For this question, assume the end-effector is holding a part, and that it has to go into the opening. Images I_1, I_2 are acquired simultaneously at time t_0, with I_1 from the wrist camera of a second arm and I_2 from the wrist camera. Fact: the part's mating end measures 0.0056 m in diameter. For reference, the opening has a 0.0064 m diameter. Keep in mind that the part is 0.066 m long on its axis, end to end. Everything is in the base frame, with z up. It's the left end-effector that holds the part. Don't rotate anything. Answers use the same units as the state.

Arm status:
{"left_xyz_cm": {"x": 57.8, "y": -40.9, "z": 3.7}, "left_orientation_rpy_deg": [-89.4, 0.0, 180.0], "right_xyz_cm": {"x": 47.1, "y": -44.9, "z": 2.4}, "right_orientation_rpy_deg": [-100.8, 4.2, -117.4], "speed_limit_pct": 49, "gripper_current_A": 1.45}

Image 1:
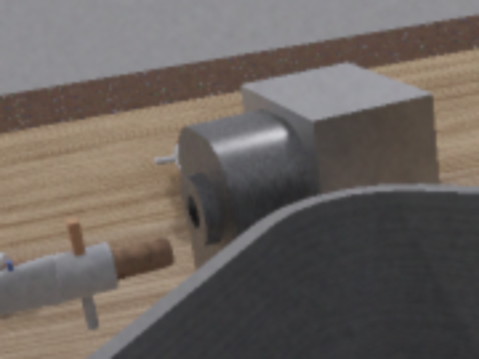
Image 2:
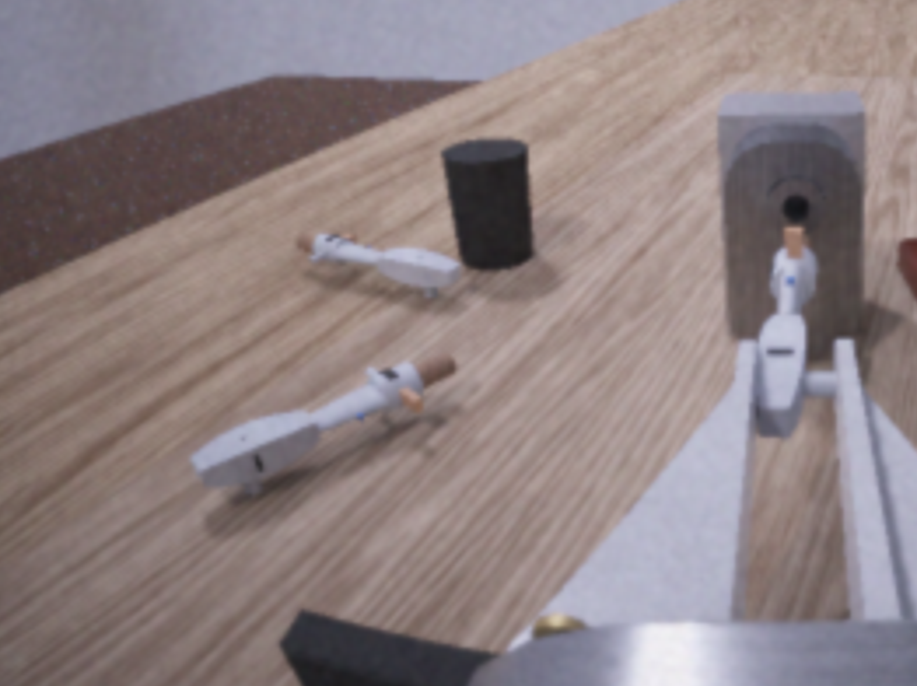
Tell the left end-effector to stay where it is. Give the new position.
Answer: {"x": 57.8, "y": -40.9, "z": 3.7}
